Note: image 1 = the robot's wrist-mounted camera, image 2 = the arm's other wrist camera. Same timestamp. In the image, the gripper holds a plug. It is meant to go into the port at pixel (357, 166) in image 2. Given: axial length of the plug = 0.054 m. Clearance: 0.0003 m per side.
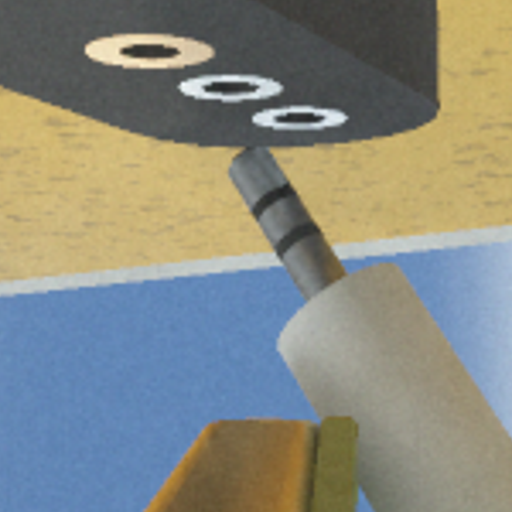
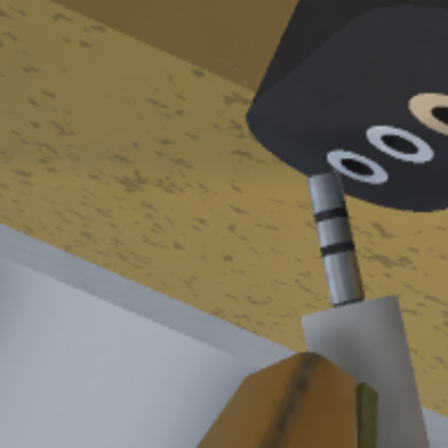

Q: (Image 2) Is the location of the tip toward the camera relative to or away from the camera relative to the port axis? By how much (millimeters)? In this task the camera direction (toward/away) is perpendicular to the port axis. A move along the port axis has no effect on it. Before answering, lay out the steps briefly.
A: Image 2: tip at (322, 171), port at (357, 166)
Image 1: tip at (245, 157), port at (299, 118)
Let g be the gap along the axis, d the offset away from image 2's camera, and s the offset to the right in image 2
s ≈ -3.3 mm
In image 2 it looks 1.8 mm out along the axis: 0.94 g + 0.35 d + 0.01 s = 1.8
In image 1 it looks -3.9 mm across the axis (right is positive): 0.67 d + 0.74 s = -3.9
Solving: g = 2.8 mm, d = -2.2 mm
Final answer: Toward, 2.2 mm
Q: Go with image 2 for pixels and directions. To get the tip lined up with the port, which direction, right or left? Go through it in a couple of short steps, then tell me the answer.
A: Tip at (322, 171), port at (357, 166)
Gap along the axis ≈ 2.8 mm
Pushed straight in, it lands at (331, 148)
Its miss has a component of 30.4 px left
Scale that way ≈ 9.35 px/mm
Offset = 30.4 / 9.35 = 3.3 mm
Final answer: Right
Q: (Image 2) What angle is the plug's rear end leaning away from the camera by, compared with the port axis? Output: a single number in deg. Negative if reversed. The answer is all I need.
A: 9
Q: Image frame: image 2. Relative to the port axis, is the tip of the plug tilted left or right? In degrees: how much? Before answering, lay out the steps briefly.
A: Tip at (322, 171)
20 mm back along its center line: (361, 366)
If it were straight, that would be at (247, 355)
The difference has a component of 112.1 px right
At about 10.19 px/mm, that's 112.1 / 10.19 = 11.0 mm
Its rear end leans asin(11.0 / 20) = 33° that way, so its tip points left
Final answer: Left, 33°
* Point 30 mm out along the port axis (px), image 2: (248, 444)
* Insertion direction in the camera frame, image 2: [0.32, -0.83, 0.46]
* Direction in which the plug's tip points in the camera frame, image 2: [-0.22, -0.94, 0.24]
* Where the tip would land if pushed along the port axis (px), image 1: (246, 119)
